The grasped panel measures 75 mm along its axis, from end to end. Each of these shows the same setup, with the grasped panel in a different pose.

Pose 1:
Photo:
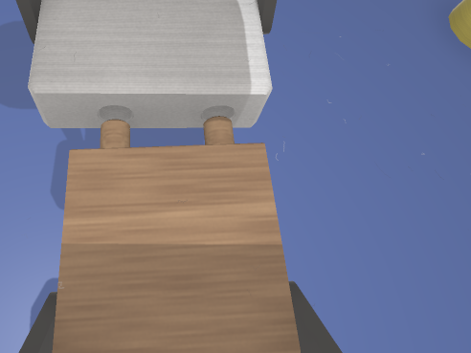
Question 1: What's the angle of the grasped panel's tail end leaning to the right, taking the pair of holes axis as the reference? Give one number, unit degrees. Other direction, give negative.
+1
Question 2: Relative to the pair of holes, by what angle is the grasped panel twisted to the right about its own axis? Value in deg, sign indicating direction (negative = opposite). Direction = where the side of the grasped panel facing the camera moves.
-2
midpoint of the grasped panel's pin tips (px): (166, 123)
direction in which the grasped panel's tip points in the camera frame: [-0.06, -0.87, 0.48]

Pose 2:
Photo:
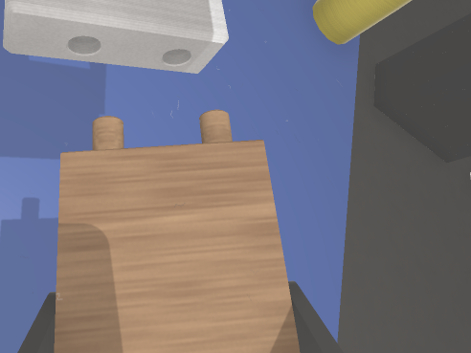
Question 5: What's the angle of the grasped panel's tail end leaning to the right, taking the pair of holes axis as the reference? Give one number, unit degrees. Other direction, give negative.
-2
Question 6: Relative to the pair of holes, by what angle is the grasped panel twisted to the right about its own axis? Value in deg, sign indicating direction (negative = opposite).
-21
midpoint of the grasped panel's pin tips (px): (161, 118)
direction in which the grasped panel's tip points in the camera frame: [-0.09, -0.92, 0.38]

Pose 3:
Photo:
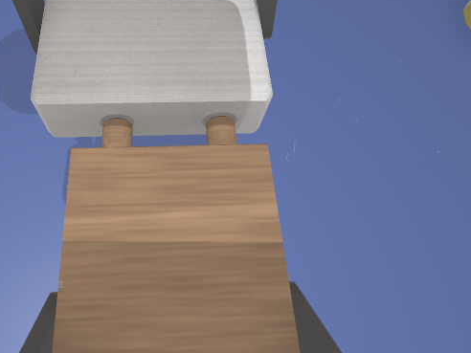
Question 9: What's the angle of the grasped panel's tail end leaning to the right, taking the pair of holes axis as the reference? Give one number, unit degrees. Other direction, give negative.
0
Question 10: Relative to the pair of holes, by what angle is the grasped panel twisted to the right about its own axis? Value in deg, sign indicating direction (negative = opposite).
0
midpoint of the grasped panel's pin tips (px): (169, 122)
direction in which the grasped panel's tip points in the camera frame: [-0.05, -0.88, 0.47]
